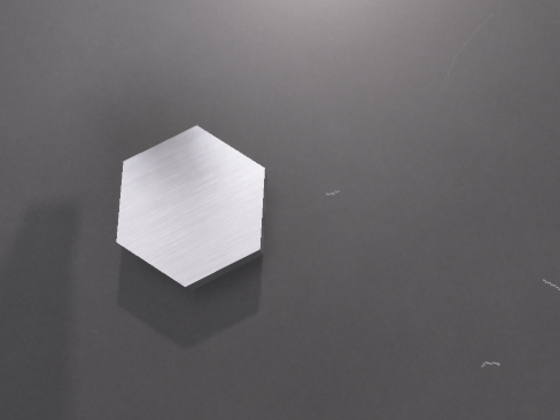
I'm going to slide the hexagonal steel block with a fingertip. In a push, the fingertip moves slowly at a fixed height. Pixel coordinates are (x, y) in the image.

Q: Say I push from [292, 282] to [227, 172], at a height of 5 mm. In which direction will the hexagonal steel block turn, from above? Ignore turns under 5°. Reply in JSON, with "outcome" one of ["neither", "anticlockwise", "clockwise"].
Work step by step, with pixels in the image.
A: In the image, it goes mostly up.
The center of mass is at [194, 209].
The push's line passes right of the center of mass.
Pushing up, right of the center of mass, turns it counterclockwise.
Answer: {"outcome": "anticlockwise"}
